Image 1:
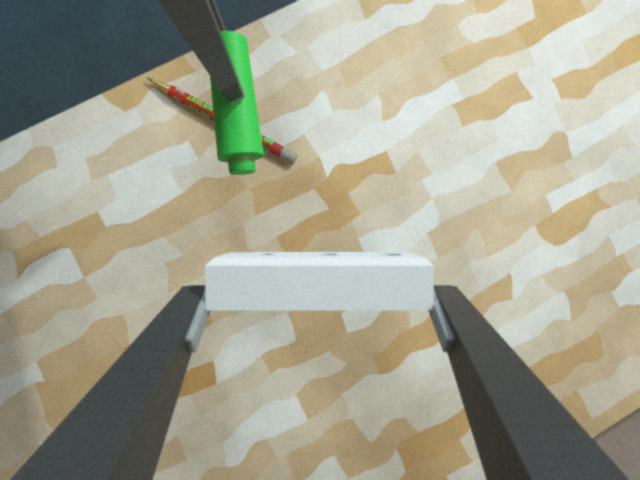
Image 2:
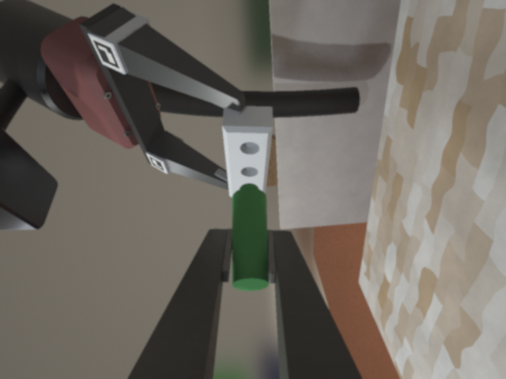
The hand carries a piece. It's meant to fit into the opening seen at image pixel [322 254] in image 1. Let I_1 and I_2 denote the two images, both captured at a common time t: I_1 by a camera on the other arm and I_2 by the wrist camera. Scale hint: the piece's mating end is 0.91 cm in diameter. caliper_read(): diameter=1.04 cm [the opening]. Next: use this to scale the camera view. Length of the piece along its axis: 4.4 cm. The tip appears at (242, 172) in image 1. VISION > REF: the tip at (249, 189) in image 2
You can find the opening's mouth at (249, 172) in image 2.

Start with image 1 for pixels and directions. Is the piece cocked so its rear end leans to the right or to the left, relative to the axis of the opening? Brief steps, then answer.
Tip at (242, 172)
30 mm back along its center line: (232, 84)
If it were straight, that would be at (241, 82)
The difference has a component of 10.1 px to the left
At about 3.03 px/mm, that's 10.1 / 3.03 = 3.3 mm
Its rear end leans asin(3.3 / 30) = 6° that way, so its tip points to the right
Answer: left
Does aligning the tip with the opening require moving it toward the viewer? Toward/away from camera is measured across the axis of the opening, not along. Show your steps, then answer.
Image 1: tip at (242, 172), opening at (322, 254)
Image 2: tip at (249, 189), opening at (249, 172)
Let g be the gap along the axis, d the offset away from image 1's camera, and s the offset to the right in image 1
s ≈ -27.0 mm
In image 1 it looks 27.7 mm out along the axis: 1.0 g + 0.09 d + 0.01 s = 27.7
In image 2 it looks 0.1 mm across the axis (right is positive): 0.99 d + 0.11 s = 0.1
Solving: g = 27.7 mm, d = 3.1 mm
Answer: yes
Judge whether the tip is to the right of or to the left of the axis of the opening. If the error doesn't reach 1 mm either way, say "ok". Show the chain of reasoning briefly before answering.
Tip at (242, 172), opening at (322, 254)
Gap along the axis ≈ 27.8 mm
Pushed straight in, it lands at (243, 254)
Its miss has a component of 79.2 px to the left
Scale that way ≈ 2.93 px/mm
Offset = 79.2 / 2.93 = 27.0 mm
Answer: left
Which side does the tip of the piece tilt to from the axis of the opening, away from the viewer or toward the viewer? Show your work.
Tip at (242, 172)
30 mm back along its center line: (232, 84)
If it were straight, that would be at (241, 82)
The difference has a component of 1.7 px away from the viewer
At about 1.18 px/mm, that's 1.7 / 1.18 = 1.4 mm
Its rear end leans asin(1.4 / 30) = 3° that way, so its tip points toward the viewer
Answer: toward
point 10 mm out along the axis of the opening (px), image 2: (249, 186)
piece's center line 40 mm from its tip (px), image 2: (250, 273)
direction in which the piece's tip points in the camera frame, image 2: [-0.02, -0.80, 0.60]
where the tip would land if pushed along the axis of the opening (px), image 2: (250, 142)
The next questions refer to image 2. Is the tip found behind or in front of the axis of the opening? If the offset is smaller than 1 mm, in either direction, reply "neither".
in front
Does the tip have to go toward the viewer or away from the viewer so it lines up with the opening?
away
